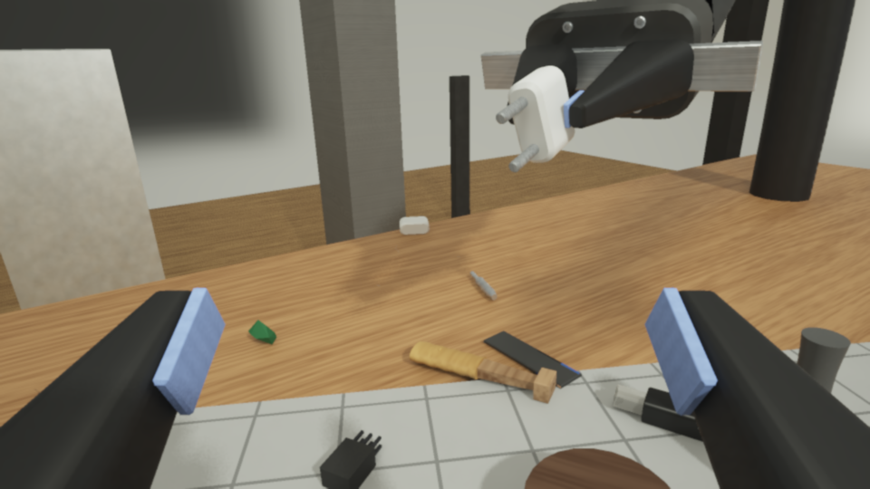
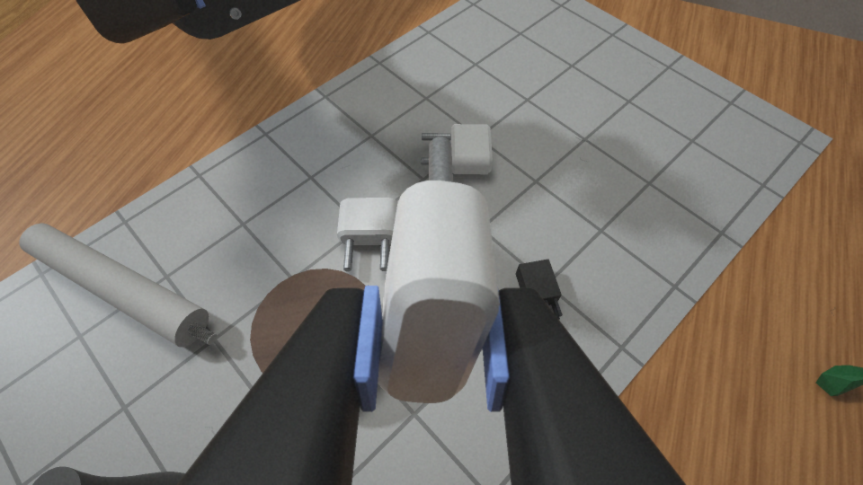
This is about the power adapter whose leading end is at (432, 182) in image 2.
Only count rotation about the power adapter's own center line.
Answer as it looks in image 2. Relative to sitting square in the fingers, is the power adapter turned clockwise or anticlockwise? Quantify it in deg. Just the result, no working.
clockwise, 10°
